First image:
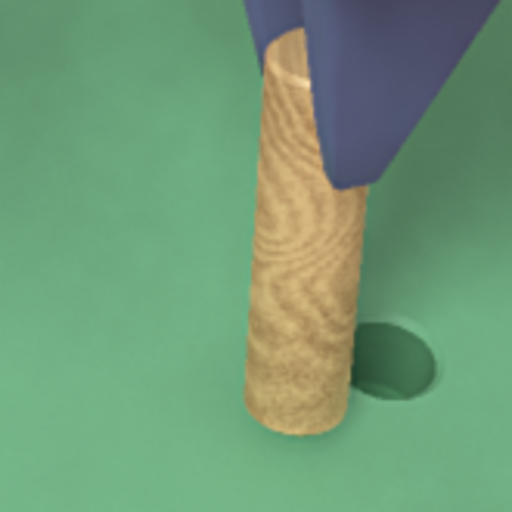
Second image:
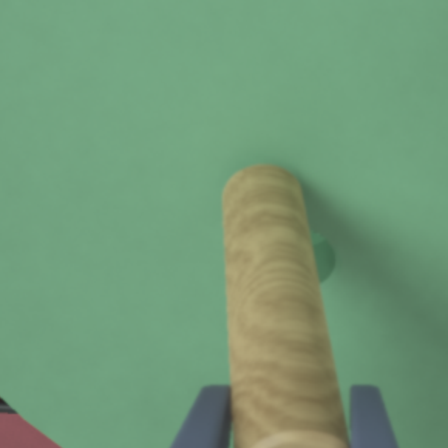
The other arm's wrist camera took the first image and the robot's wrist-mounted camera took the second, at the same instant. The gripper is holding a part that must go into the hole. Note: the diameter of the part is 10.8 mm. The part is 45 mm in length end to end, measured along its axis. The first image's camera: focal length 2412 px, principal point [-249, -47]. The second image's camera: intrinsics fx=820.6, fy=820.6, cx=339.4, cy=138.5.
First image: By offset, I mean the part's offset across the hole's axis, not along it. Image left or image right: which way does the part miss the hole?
Image left

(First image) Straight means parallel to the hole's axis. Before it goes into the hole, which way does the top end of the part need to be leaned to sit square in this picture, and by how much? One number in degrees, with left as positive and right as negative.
-5°

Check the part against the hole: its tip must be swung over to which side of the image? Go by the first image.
Left

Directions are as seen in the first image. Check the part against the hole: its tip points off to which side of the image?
Right

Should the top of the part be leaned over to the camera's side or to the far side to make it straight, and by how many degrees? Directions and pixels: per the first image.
To the camera's side, 7 degrees.

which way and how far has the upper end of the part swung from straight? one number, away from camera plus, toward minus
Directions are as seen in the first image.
+7°

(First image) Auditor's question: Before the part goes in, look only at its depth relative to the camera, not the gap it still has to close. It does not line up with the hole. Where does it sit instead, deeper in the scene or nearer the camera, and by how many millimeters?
Nearer the camera, 11 mm

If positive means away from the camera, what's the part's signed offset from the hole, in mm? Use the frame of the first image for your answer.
-11 mm

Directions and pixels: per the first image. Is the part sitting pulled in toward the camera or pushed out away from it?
Pulled in toward the camera, 11 mm.
